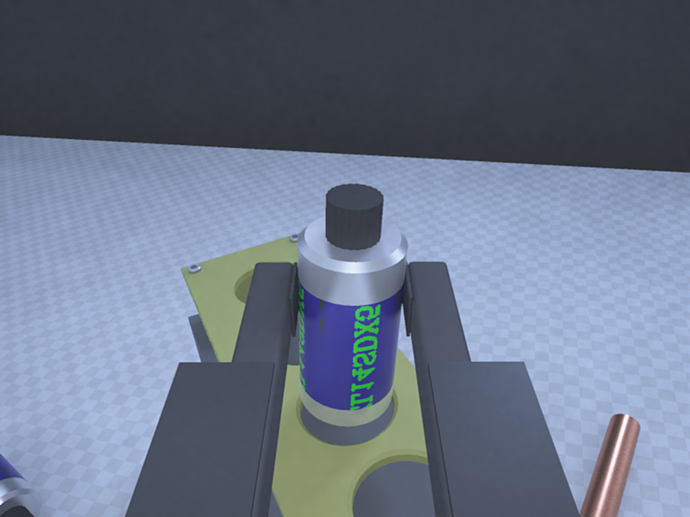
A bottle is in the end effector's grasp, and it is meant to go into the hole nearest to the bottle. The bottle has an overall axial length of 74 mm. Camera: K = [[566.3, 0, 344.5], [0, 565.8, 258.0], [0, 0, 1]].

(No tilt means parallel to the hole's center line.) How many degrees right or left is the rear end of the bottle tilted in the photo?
6° right.

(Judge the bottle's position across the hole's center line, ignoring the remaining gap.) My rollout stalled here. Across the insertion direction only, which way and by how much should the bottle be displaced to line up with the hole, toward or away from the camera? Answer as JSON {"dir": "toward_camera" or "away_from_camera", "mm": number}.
{"dir": "toward_camera", "mm": 1.0}

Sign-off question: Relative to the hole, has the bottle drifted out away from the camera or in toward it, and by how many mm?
Out away from the camera, 1.0 mm
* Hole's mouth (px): (346, 403)
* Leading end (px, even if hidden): (345, 394)
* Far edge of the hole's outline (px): (343, 369)
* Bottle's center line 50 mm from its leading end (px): (351, 271)
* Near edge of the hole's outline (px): (350, 442)
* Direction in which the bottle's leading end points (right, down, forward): [-0.03, 0.83, 0.55]
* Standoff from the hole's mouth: 3.5 mm
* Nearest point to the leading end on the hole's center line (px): (346, 396)
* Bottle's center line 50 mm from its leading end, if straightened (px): (333, 271)
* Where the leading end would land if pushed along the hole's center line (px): (346, 401)
